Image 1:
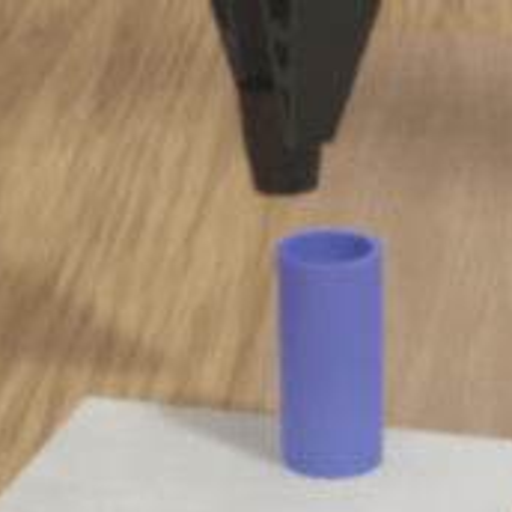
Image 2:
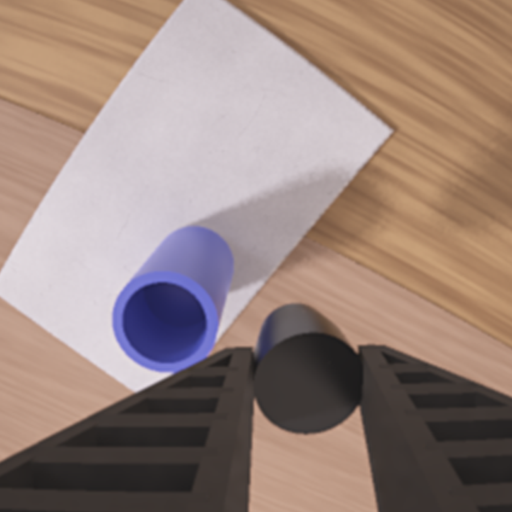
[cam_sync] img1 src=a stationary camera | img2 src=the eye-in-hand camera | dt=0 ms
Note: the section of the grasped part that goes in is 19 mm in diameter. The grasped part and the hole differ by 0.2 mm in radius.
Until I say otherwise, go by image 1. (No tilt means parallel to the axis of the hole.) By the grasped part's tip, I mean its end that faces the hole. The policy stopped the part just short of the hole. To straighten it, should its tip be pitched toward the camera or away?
Its tip should be pitched away from the camera.

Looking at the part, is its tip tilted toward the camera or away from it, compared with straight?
toward

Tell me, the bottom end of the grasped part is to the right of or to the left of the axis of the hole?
left

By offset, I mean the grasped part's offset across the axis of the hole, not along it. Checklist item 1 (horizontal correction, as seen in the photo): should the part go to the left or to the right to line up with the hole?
Right

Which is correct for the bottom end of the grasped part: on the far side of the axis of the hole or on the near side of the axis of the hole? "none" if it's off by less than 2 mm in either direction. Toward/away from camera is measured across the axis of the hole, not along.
far side

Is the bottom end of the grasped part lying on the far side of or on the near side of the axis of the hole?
far side
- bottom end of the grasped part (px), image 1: (286, 187)
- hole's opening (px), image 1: (329, 248)
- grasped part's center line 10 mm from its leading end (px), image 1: (283, 144)
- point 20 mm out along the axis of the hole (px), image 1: (328, 161)
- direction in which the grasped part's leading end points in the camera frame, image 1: [0.04, 0.89, 0.45]
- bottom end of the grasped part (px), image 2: (294, 336)
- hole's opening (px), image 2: (164, 323)
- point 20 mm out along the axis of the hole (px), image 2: (146, 359)
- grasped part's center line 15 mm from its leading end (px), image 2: (303, 365)
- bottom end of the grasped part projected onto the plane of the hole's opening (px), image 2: (294, 329)
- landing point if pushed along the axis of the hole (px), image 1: (286, 206)

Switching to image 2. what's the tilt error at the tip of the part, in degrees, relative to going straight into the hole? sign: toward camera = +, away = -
-2°

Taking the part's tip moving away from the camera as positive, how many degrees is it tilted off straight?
2°
